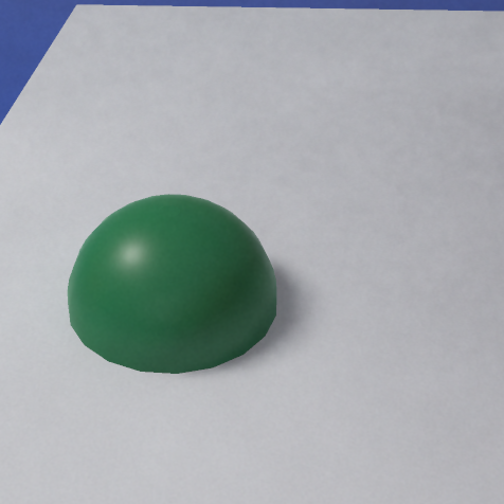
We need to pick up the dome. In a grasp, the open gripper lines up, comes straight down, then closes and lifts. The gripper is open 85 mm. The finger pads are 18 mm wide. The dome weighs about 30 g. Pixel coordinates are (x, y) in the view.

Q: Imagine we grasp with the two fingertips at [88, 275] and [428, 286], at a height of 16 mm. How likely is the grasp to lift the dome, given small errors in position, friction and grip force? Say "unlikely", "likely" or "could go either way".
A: unlikely
